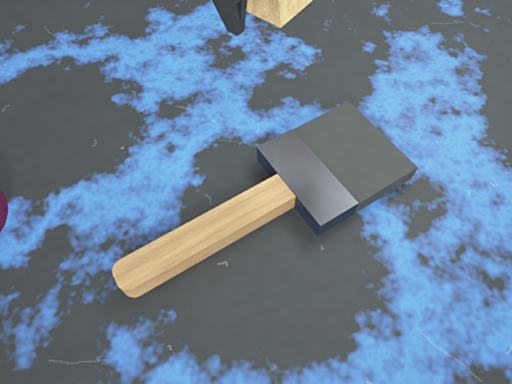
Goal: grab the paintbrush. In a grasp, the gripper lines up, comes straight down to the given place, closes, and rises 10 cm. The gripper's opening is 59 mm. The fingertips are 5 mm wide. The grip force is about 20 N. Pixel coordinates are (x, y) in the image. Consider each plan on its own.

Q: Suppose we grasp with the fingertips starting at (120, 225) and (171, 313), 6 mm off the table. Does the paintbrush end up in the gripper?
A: Yes.

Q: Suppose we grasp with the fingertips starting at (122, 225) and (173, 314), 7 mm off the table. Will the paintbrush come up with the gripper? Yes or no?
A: Yes

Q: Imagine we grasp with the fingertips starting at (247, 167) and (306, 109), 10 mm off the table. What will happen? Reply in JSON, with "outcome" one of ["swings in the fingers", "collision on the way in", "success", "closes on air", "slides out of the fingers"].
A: {"outcome": "slides out of the fingers"}

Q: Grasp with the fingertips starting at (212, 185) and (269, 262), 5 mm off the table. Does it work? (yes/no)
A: yes

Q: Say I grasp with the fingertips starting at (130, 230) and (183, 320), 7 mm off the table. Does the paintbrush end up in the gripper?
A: Yes

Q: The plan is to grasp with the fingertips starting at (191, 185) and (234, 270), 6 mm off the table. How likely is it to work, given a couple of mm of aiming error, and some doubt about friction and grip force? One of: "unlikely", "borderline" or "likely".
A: likely
